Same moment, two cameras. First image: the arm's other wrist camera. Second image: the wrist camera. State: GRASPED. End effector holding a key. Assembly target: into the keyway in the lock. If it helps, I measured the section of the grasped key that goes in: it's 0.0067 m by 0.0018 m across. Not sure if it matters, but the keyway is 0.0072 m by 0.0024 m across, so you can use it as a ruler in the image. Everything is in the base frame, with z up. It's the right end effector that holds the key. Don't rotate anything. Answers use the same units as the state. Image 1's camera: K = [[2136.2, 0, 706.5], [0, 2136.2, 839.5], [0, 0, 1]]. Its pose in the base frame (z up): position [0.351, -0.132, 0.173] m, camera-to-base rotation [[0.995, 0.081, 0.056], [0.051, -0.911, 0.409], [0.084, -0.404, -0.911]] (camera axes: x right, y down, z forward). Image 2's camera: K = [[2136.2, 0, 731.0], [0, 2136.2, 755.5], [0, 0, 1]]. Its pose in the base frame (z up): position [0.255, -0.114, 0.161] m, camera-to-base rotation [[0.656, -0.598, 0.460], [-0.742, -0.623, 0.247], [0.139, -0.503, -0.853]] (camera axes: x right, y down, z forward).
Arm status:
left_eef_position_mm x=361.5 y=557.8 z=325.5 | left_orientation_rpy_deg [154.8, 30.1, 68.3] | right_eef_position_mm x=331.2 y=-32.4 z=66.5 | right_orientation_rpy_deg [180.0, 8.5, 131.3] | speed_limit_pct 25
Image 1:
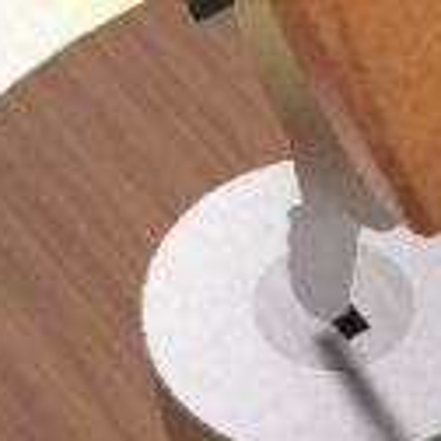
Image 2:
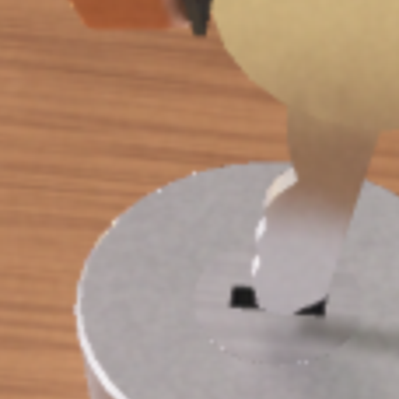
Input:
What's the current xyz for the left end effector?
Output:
x=361.5 y=557.8 z=325.5
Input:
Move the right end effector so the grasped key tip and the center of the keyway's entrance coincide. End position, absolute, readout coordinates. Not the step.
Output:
x=332.7 y=-31.2 z=64.7
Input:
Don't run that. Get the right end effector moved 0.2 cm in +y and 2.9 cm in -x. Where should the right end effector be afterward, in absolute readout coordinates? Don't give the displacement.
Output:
x=302.2 y=-30.4 z=66.5
